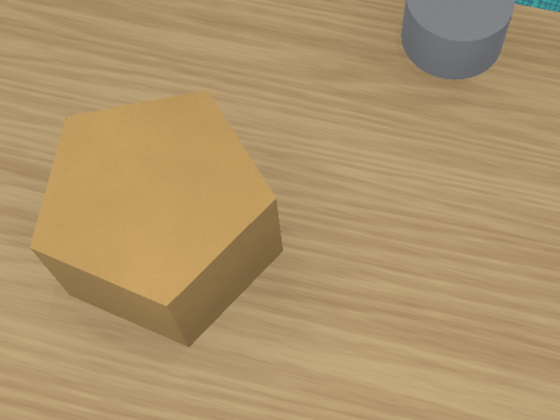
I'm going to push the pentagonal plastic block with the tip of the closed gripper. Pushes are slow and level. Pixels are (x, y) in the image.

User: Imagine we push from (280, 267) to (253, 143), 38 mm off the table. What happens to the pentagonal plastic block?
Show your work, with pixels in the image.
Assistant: In the image, it goes mostly up.
The center of mass is at (162, 216). Projected to the push's height, it's at (152, 194).
The push's line passes right of the center of mass.
Pushing up, right of the center of mass, turns it counterclockwise.
Answer: It slides, and turns counterclockwise by about 35° (seen from above).
